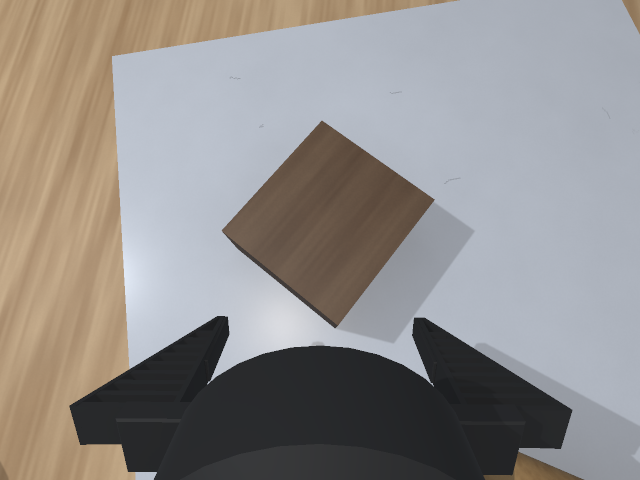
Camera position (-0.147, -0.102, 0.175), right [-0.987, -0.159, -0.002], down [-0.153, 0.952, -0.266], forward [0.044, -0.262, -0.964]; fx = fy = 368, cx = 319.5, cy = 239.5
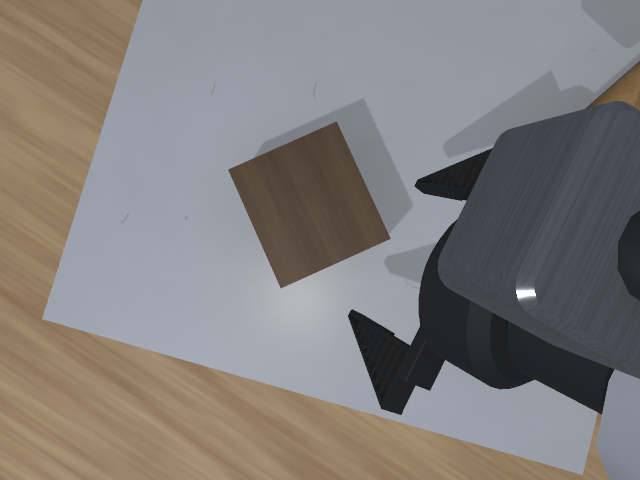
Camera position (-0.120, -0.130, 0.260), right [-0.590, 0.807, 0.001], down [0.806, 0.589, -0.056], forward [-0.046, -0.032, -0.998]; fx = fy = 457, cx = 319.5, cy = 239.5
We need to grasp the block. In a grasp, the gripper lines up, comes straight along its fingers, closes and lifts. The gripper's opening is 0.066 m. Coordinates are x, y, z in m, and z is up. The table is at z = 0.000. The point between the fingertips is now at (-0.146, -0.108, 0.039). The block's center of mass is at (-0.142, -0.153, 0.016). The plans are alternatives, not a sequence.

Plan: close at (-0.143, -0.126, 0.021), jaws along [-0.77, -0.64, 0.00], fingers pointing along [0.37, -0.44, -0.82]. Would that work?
No

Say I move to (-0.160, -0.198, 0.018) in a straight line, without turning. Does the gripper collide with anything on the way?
Yes
